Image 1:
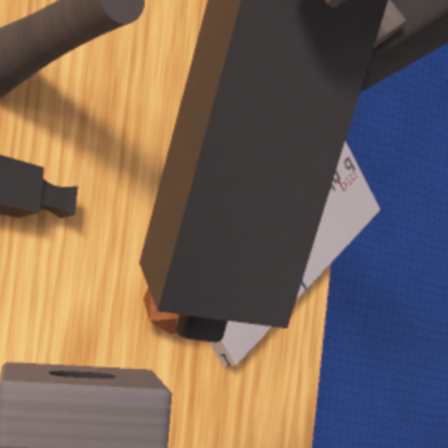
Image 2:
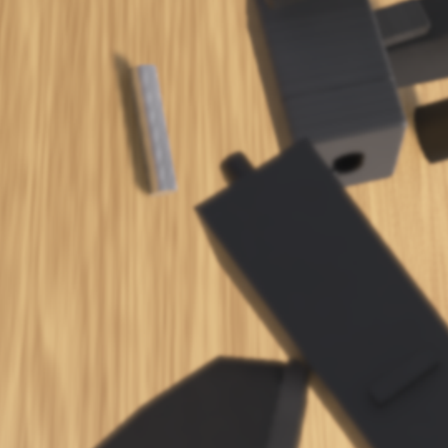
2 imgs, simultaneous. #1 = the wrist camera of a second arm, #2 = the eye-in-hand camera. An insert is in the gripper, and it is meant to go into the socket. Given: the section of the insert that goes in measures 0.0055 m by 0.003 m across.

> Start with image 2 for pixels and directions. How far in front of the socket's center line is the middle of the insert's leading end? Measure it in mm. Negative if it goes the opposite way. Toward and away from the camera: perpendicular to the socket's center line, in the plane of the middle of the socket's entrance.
15

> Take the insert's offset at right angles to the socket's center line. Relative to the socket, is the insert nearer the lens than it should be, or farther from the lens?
Nearer

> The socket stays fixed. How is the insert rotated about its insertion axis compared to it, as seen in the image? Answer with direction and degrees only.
counterclockwise 5 degrees

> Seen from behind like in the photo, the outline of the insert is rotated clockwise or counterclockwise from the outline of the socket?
counterclockwise

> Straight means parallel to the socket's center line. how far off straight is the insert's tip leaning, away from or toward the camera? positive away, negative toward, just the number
+4°

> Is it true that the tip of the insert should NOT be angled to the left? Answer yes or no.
yes

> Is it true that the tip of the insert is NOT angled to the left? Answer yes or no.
no
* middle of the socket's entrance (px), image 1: (82,374)
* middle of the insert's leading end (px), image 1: (198,334)
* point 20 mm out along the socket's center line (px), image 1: (95,165)
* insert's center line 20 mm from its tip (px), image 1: (247,161)
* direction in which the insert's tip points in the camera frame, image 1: [-0.17, 0.86, 0.48]
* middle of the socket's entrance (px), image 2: (347,163)
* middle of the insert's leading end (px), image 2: (233,166)
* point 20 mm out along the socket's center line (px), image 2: (392,322)
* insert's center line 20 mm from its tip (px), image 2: (343,314)
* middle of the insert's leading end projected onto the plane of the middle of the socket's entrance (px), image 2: (226,139)
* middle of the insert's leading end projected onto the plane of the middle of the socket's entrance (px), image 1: (196,362)
